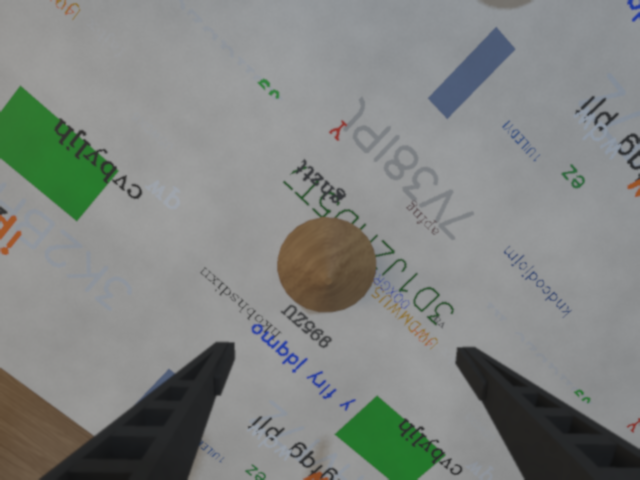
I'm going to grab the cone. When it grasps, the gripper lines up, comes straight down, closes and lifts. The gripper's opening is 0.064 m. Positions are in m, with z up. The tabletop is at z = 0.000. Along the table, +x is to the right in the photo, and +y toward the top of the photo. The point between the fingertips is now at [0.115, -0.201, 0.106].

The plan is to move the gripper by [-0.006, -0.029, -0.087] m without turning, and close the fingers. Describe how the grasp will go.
The fingers miss it, and close on air.

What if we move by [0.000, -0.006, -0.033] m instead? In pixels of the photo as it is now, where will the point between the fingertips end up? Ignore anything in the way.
[339, 323]

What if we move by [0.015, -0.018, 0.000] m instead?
[394, 408]
